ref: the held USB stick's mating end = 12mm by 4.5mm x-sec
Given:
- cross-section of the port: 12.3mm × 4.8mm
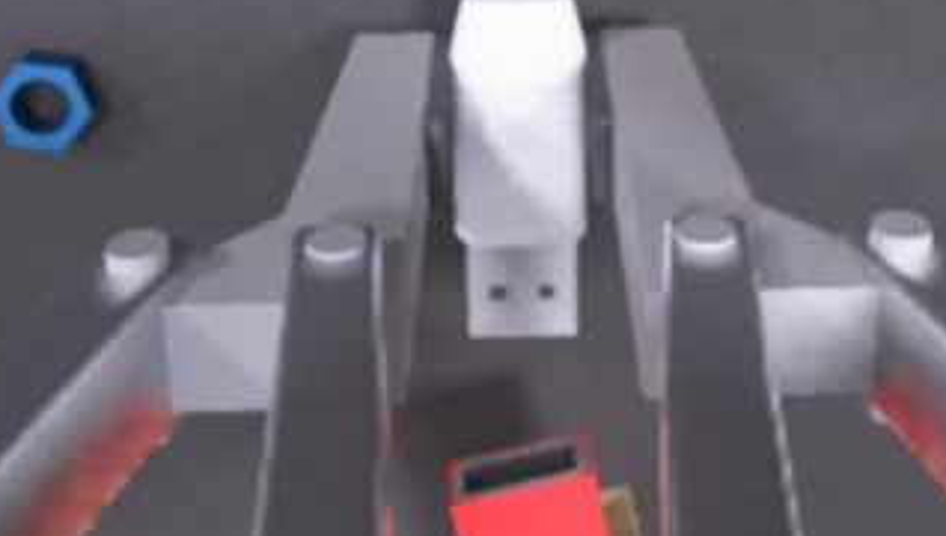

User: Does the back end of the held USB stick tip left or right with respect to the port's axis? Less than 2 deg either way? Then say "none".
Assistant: right
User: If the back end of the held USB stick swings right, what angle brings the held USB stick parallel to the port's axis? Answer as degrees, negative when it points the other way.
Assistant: -11
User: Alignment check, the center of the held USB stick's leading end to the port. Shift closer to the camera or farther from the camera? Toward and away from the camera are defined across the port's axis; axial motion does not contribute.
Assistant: closer
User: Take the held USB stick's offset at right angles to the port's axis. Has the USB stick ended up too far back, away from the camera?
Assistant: Yes
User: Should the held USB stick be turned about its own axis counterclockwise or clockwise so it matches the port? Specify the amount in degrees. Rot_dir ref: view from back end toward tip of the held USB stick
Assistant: counterclockwise, 2 deg
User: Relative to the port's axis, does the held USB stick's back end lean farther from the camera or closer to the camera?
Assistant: closer
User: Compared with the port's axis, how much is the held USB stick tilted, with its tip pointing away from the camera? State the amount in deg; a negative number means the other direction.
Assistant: 3
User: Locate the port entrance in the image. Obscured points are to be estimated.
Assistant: [520, 468]
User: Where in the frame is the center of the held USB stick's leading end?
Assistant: [523, 326]
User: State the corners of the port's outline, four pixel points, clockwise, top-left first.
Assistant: [464, 467], [574, 442], [577, 469], [464, 495]
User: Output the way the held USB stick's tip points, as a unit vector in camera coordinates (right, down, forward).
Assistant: [0.01, 0.96, 0.27]
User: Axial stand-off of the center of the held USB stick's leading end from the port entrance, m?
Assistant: 0.011 m
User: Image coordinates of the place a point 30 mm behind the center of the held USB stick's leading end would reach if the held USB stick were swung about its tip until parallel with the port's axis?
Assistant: [464, 81]
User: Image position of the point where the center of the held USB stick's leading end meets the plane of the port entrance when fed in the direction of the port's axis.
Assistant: [542, 407]
